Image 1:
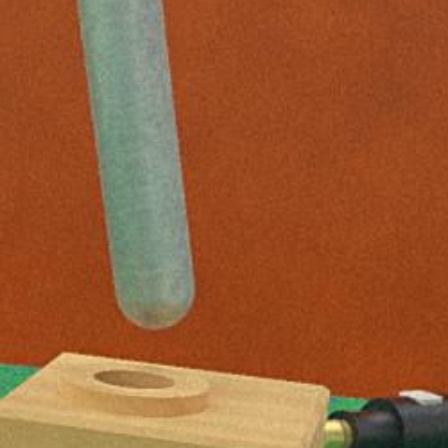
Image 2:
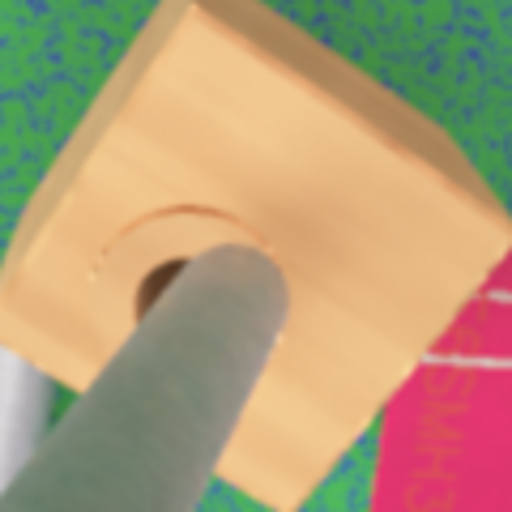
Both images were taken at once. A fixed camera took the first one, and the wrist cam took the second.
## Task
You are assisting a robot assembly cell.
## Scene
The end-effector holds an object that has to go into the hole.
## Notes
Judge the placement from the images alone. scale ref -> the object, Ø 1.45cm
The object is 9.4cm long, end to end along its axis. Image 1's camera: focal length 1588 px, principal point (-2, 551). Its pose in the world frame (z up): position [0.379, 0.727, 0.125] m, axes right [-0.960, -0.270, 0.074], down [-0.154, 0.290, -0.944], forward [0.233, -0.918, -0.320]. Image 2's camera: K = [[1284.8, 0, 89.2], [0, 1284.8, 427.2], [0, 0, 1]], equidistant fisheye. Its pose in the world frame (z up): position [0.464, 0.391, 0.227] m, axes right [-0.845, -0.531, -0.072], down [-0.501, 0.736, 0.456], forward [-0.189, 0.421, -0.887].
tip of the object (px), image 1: (159, 327)
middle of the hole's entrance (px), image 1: (134, 379)
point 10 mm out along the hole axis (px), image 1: (140, 325)
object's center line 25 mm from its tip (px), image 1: (142, 191)
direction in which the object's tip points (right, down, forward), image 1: [0.15, 0.93, 0.33]
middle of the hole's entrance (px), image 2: (187, 308)
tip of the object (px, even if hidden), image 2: (242, 285)
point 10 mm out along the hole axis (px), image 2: (187, 337)
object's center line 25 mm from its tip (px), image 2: (201, 349)
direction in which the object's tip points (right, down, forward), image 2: [0.29, -0.39, 0.88]
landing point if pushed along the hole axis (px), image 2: (239, 263)
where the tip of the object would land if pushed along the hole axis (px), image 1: (155, 371)
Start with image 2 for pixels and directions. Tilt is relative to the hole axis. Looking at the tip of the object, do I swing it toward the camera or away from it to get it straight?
Toward
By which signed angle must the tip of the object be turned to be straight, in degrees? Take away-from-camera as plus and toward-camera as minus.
-4°
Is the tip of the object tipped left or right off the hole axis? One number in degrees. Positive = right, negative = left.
12
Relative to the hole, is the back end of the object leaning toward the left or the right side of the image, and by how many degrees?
Toward the left side, 12 degrees
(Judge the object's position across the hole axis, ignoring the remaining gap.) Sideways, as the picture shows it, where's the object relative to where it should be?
Too far right
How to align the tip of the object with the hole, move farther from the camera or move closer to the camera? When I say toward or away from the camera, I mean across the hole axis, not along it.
farther
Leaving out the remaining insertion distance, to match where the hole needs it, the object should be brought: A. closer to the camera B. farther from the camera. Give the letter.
B
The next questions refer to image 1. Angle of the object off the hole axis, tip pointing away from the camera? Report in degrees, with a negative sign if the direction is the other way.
2
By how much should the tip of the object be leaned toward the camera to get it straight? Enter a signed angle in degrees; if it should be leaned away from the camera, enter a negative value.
2°
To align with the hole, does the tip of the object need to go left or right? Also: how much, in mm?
4 mm left
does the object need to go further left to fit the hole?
yes
